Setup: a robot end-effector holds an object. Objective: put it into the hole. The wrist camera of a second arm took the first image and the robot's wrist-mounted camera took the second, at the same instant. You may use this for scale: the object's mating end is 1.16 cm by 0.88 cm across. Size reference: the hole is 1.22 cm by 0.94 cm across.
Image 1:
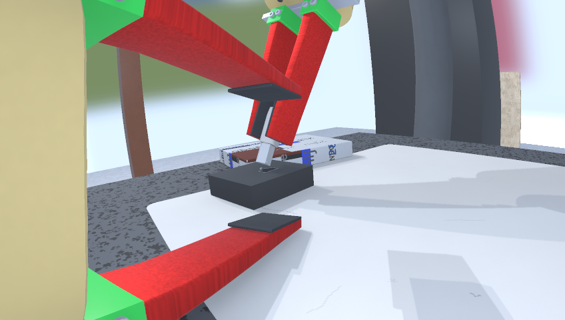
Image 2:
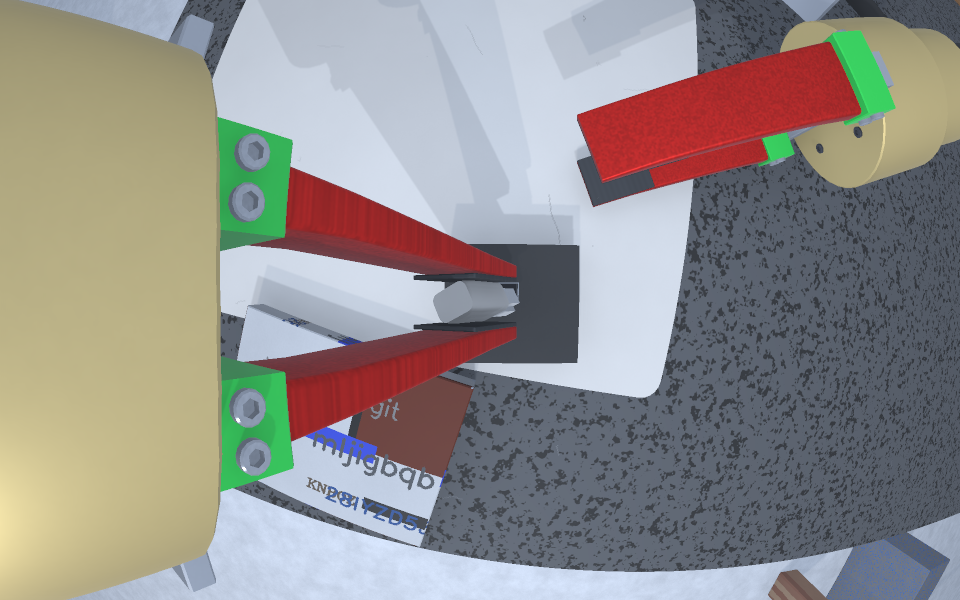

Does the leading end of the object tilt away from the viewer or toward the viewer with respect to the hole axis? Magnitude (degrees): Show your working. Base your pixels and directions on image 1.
If it were straight, the object would be seen about 77° from end-on
It's seen about 94° from end-on
Its rear end leans 94 - 77 = 17° away from the viewer, so its leading end points toward the viewer
=> 17° toward
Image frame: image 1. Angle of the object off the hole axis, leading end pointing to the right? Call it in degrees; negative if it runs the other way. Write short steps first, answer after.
Leading end at (263, 164)
10 mm back along its center line: (267, 151)
If it were straight, that would be at (262, 150)
The difference has a component of 4.8 px to the right
At about 1.34 px/mm, that's 4.8 / 1.34 = 3.6 mm
Its rear end leans asin(3.6 / 10) = 21° that way, so its leading end points to the left
=> -21
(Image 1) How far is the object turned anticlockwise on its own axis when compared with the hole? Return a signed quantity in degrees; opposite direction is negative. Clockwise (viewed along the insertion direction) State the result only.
27
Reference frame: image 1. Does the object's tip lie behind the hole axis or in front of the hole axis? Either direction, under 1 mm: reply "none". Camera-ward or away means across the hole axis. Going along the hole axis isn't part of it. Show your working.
Leading end at (263, 164), hole at (268, 169)
Gap along the axis ≈ 4.2 mm
Pushed straight in, it lands at (264, 169)
Its miss has a component of 0.9 px away from the viewer
Scale that way ≈ 0.32 px/mm
Offset = 0.9 / 0.32 = 2.8 mm
=> Behind
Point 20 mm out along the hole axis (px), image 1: (265, 143)
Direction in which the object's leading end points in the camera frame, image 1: [-0.26, 0.96, -0.10]
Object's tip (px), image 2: (505, 301)
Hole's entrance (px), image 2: (503, 291)
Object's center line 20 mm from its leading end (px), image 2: (483, 301)
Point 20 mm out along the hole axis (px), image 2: (505, 292)
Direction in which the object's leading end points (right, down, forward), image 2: [0.48, 0.00, 0.88]
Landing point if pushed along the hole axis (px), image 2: (505, 301)
